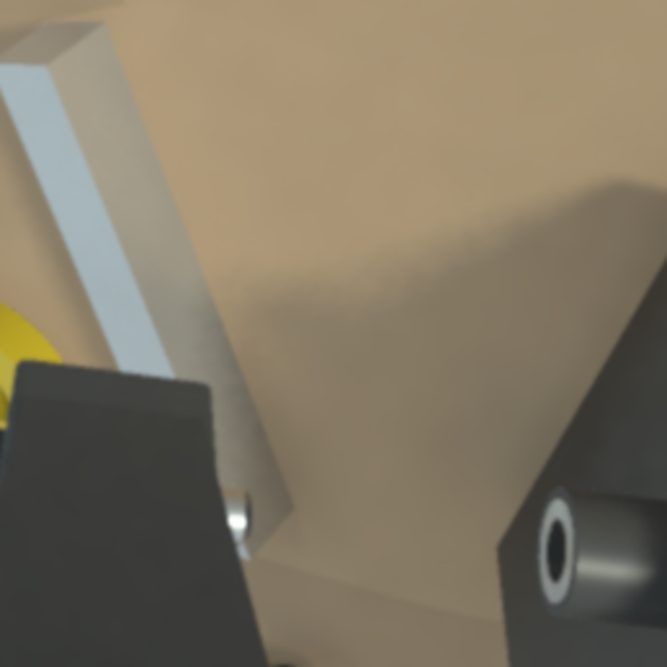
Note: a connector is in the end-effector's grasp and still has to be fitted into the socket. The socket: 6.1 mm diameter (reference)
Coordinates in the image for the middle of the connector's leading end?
(250, 517)
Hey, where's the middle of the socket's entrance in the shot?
(556, 550)
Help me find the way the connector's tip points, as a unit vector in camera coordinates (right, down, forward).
[1.00, 0.10, 0.01]
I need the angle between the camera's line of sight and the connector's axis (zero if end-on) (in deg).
83°
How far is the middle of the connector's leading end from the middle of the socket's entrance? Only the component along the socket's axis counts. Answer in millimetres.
29.7 mm
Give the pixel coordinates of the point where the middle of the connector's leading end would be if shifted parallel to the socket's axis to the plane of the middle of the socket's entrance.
(558, 555)
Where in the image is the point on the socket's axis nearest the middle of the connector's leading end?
(249, 513)
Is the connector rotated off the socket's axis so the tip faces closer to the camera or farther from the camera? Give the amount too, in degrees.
Closer, 1°
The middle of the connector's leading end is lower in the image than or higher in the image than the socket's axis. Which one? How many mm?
Lower, 0.4 mm
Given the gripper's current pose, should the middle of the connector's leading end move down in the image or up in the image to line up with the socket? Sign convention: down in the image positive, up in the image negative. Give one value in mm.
-0.4
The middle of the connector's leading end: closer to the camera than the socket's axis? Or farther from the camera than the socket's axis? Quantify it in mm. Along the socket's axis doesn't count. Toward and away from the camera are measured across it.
Closer, 0.6 mm
